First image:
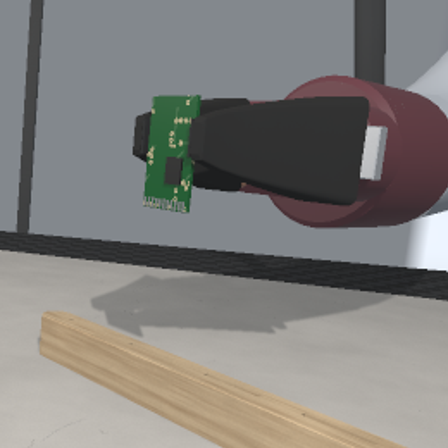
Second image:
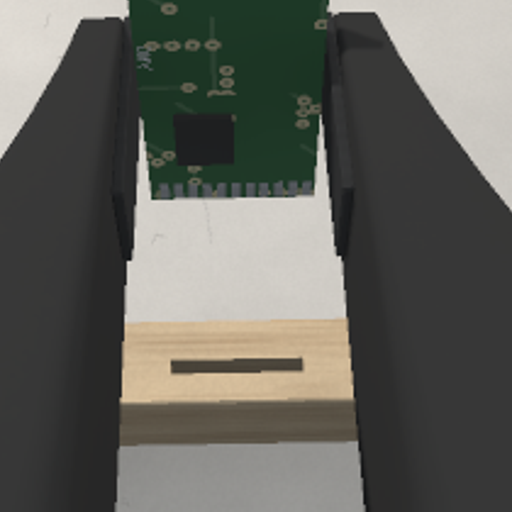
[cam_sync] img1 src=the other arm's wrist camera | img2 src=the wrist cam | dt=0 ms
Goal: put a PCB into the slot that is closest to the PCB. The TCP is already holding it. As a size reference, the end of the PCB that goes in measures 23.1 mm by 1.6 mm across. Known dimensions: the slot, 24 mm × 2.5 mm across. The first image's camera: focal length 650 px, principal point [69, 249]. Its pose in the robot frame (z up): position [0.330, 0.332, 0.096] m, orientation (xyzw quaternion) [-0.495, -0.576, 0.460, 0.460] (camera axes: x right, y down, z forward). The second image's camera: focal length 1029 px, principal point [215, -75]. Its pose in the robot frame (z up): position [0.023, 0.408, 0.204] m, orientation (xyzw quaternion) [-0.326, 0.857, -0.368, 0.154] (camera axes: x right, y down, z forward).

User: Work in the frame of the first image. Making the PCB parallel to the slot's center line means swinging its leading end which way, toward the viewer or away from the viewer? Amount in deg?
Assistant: 0.0°

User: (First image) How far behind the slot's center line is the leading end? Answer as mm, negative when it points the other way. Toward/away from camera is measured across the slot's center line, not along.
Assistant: 0.2
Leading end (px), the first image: [165, 209]
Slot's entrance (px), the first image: [150, 351]
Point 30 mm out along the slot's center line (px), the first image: [157, 277]
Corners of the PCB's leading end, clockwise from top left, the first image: [142, 206], [145, 206], [189, 213], [186, 213]
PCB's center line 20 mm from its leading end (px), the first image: [170, 157]
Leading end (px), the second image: [232, 194]
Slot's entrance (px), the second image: [236, 365]
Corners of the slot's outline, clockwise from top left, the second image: [170, 360], [302, 357], [303, 371], [170, 374]
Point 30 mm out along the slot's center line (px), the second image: [234, 284]
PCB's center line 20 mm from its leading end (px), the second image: [230, 108]
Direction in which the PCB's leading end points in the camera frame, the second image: [0.02, 0.73, 0.68]
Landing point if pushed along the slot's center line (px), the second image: [236, 367]
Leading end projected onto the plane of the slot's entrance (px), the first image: [151, 351]
